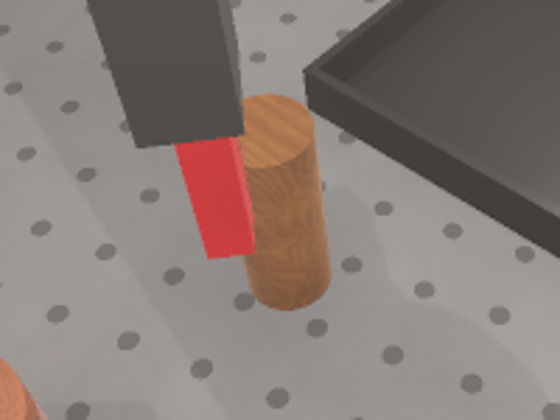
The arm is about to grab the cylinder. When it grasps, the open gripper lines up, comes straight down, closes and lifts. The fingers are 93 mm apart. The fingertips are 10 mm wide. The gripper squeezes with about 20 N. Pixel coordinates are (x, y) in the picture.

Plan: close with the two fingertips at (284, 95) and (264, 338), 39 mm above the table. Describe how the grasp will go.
It's held firmly, and lifts cleanly.
